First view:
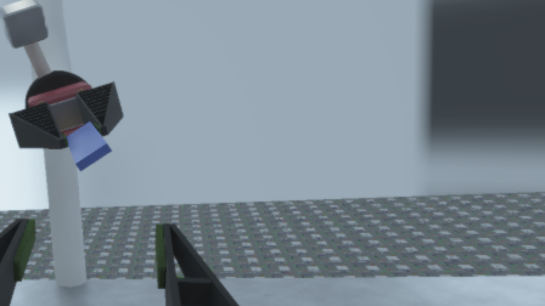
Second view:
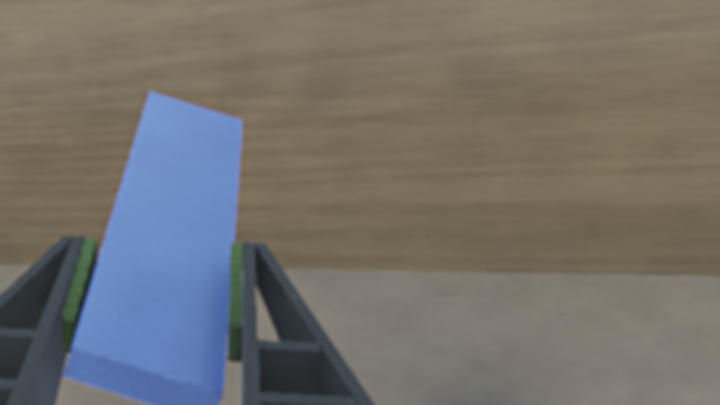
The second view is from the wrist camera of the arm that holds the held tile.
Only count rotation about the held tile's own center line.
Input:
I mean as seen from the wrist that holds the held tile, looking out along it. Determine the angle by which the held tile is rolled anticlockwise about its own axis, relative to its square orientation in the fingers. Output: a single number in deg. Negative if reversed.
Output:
-17
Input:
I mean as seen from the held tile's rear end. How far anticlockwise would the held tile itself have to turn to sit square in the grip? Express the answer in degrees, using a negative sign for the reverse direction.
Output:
+17
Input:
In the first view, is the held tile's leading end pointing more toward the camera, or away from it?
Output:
Toward
